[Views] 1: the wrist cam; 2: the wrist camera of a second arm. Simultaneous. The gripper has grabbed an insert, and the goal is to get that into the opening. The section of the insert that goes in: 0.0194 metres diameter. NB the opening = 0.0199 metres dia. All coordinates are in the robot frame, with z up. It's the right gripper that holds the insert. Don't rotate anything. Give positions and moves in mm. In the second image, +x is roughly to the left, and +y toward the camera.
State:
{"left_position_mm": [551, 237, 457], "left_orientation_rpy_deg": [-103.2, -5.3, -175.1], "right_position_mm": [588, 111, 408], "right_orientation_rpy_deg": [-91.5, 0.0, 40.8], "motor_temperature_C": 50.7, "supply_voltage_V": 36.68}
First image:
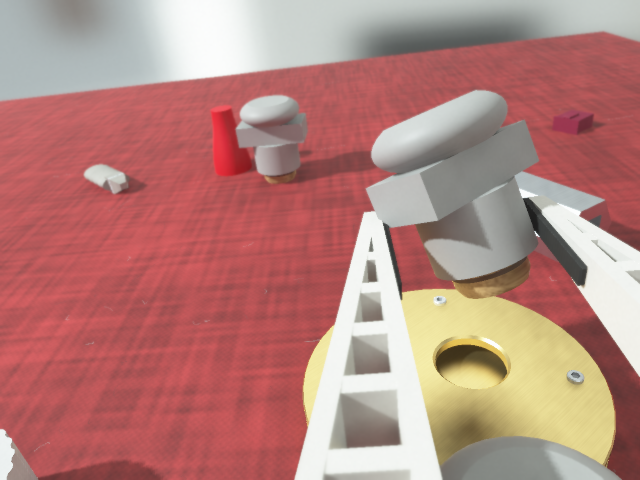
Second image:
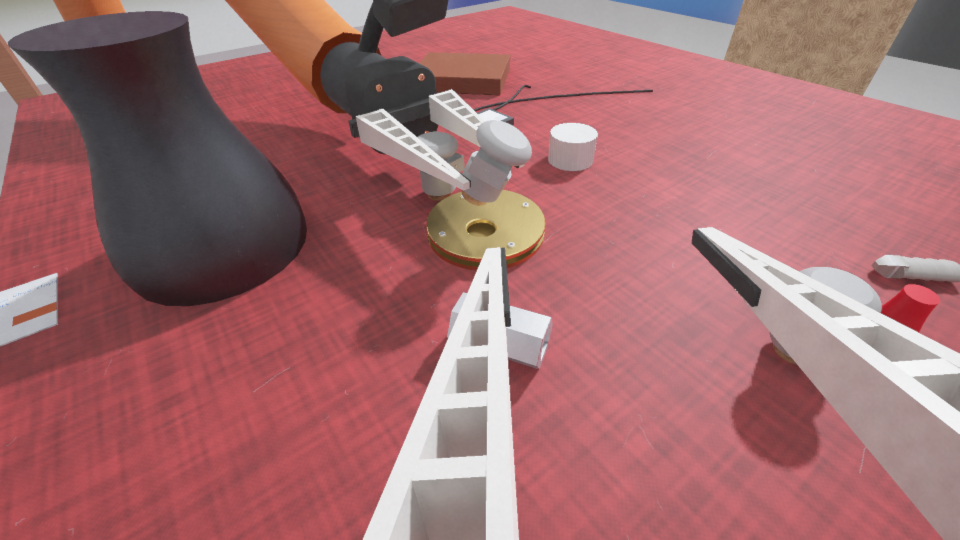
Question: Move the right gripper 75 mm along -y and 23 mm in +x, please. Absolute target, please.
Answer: [611, 36, 408]
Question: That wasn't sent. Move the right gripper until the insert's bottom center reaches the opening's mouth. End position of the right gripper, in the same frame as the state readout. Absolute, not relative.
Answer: [584, 108, 382]
